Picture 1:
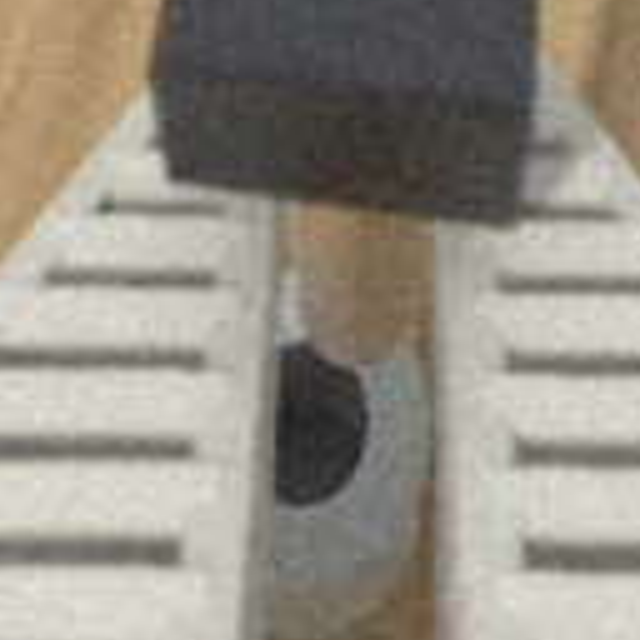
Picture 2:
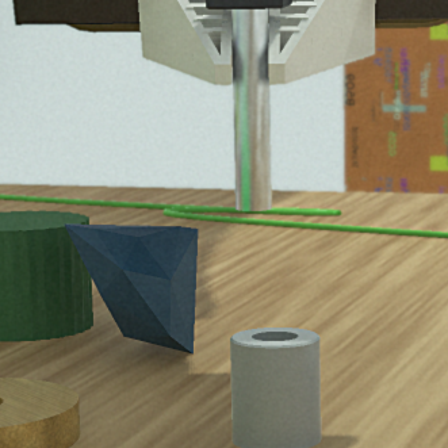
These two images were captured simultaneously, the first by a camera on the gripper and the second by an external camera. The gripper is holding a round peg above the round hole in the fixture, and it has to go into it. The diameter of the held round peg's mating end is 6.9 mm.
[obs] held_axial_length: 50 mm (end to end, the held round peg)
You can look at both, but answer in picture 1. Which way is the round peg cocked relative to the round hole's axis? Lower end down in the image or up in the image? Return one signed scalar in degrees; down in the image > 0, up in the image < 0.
1.2

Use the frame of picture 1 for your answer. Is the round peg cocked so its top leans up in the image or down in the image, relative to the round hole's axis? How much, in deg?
Up, 1.2 degrees
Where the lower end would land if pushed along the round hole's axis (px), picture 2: [256, 337]
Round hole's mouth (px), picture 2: [275, 336]
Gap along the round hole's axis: 25 mm

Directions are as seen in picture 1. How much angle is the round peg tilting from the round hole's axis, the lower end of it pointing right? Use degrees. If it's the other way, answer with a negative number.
0.1
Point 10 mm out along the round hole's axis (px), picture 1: [299, 383]
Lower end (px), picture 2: [253, 208]
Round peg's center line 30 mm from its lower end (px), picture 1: [360, 95]
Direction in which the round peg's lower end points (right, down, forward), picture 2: [0.01, 0.97, 0.23]
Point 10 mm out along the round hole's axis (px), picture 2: [274, 285]
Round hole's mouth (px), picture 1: [302, 421]
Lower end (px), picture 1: [357, 296]
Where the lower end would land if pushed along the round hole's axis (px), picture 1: [355, 402]

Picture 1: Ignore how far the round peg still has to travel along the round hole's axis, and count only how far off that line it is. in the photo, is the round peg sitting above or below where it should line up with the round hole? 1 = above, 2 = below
1

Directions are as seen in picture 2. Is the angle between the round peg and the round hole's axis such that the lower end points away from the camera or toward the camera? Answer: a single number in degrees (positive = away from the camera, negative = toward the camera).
1.2
